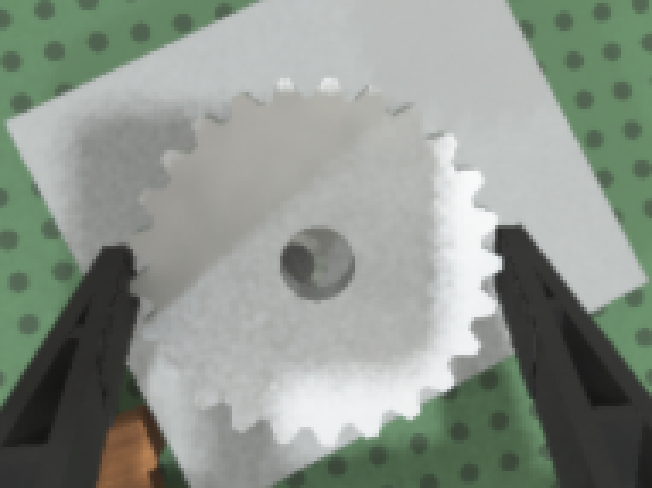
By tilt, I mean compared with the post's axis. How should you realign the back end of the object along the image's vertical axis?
Tilt it up
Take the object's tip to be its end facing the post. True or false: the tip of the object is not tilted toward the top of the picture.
False
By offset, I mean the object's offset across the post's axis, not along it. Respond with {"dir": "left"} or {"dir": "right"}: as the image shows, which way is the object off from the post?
{"dir": "right"}
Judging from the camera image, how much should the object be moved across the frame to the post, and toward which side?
4 mm toward the left
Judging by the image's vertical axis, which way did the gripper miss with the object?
Up
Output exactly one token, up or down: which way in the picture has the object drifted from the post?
up
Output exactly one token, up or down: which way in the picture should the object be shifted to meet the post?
down
